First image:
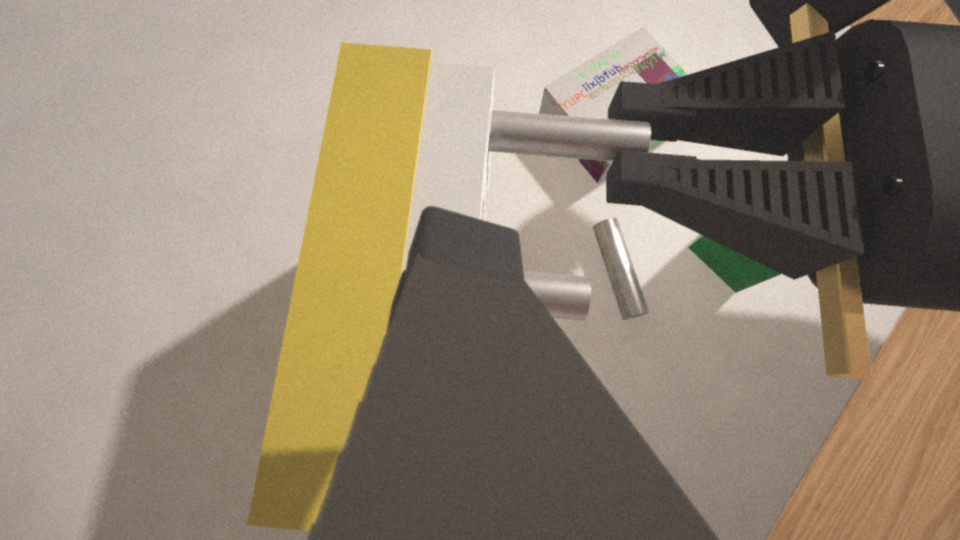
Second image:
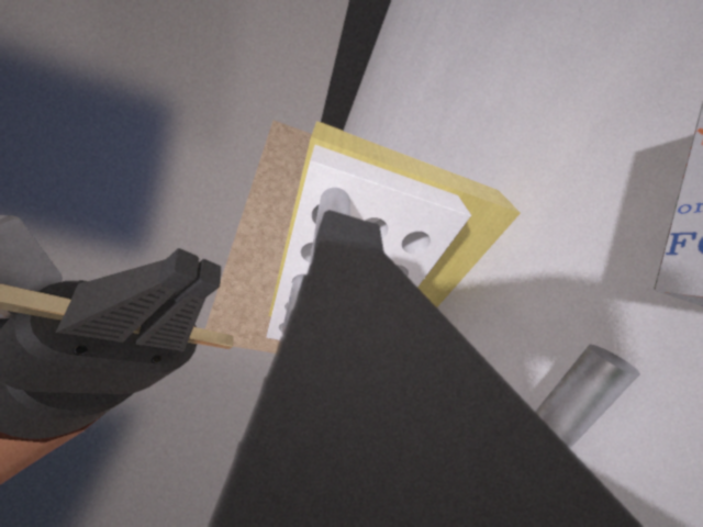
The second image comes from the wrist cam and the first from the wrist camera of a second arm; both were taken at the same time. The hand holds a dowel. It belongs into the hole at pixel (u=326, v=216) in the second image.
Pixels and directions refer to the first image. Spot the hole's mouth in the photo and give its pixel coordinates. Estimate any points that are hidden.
[488, 152]
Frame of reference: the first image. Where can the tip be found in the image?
[490, 131]
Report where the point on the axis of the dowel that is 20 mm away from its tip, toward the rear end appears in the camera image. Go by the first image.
[557, 136]
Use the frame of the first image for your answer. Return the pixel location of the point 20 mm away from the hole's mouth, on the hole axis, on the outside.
[556, 157]
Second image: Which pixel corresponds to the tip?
[335, 201]
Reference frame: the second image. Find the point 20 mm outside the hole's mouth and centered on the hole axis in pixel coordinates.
[323, 245]
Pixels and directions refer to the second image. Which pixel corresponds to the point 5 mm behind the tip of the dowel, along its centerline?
[334, 207]
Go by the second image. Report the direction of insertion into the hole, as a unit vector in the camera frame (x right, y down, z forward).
[-0.01, -0.66, 0.75]
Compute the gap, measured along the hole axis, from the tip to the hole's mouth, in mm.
0.1
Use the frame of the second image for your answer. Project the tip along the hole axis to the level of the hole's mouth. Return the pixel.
[335, 201]
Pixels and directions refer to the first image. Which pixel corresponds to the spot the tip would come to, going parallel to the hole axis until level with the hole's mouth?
[490, 131]
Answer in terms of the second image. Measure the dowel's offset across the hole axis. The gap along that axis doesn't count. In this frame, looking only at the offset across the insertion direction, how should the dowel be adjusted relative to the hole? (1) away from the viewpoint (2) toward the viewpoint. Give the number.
1
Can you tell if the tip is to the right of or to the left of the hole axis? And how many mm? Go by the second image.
2.7 mm right
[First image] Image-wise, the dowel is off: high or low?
High
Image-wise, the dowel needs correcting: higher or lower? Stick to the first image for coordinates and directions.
Lower
